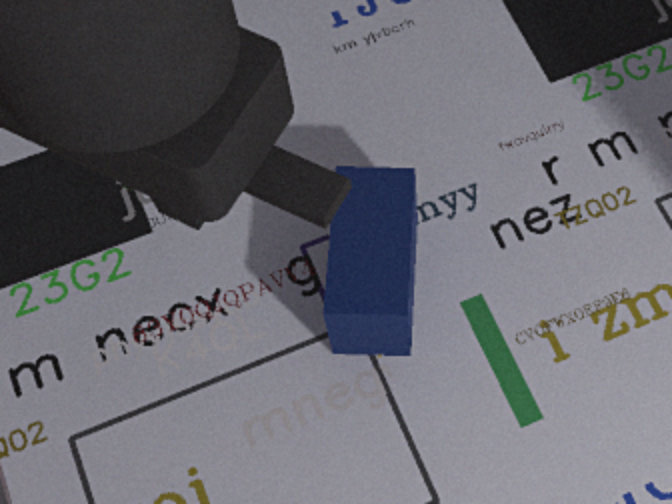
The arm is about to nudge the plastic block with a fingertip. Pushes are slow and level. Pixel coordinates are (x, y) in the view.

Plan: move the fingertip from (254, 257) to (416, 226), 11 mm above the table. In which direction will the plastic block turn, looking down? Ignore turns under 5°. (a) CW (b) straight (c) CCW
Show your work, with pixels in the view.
In the view, it goes mostly right.
The center of mass is at (373, 261). Projected to the push's height, it's at (375, 272).
The push's line passes above the center of mass.
Pushing right, above the center of mass, turns it clockwise.
Answer: a
